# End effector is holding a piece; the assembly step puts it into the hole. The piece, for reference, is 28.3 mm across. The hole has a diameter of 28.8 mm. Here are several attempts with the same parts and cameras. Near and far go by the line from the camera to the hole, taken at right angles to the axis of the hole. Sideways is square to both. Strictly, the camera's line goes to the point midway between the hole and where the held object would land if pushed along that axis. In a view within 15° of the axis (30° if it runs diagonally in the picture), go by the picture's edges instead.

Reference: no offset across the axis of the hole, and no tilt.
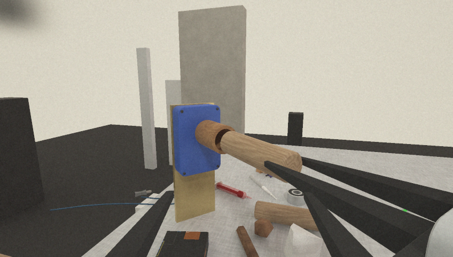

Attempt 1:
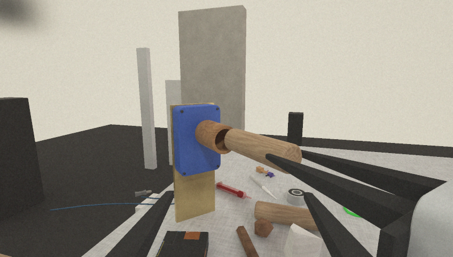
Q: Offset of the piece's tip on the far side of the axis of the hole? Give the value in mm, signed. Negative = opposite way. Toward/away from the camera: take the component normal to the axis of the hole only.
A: 9.5

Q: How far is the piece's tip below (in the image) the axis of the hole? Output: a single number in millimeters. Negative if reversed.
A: -5.0

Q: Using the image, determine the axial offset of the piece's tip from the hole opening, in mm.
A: 2.4

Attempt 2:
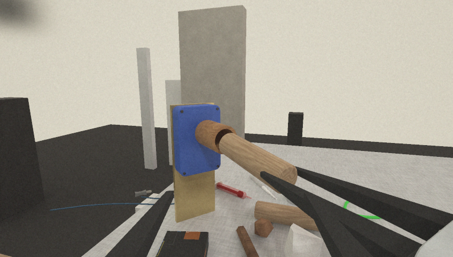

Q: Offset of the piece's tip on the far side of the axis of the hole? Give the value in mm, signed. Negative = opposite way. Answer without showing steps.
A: 1.2

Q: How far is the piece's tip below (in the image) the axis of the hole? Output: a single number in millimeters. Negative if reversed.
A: 2.3

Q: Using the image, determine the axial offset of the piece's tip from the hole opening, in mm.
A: 7.6

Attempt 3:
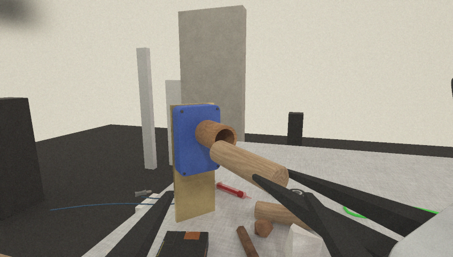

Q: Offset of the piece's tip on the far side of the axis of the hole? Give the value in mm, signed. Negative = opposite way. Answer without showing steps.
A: -2.7

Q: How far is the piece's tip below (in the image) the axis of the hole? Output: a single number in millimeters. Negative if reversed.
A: 15.7

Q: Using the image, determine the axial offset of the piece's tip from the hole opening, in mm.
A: 1.1

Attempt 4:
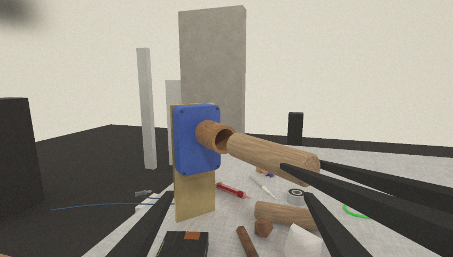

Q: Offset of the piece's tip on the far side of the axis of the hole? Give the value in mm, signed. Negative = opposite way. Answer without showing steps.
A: -3.2

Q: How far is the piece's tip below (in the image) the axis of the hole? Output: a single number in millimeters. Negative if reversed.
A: -0.1

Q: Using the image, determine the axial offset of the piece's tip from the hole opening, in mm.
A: 28.6

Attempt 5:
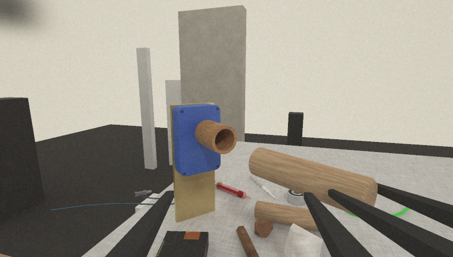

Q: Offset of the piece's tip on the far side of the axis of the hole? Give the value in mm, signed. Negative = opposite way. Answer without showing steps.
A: -3.3

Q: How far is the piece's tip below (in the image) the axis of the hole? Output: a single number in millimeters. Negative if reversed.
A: 7.0

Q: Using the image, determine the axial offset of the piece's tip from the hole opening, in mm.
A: 72.0

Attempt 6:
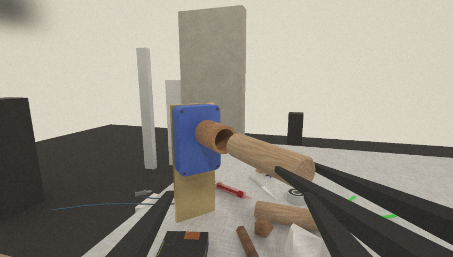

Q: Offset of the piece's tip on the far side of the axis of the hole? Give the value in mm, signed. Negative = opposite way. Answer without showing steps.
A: -0.1

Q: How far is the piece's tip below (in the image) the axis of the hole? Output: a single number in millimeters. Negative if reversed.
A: 0.1

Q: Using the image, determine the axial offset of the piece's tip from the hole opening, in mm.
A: 25.3

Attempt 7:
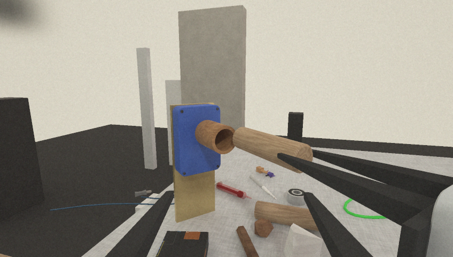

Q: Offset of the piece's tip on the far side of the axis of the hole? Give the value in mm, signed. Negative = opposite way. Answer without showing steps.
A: 18.4

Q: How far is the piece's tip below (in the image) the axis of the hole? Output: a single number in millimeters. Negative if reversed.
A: -10.5

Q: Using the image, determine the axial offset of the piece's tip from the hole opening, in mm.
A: 5.0
